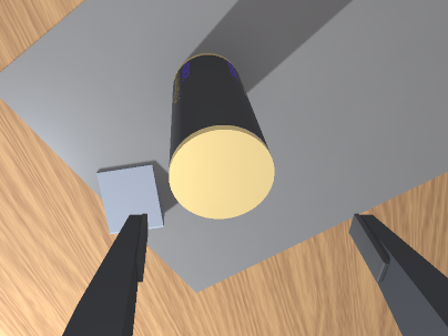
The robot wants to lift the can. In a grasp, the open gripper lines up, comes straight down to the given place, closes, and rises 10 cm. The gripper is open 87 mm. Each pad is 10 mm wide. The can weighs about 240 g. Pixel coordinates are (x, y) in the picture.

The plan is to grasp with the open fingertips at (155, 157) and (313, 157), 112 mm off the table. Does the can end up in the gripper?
Yes.
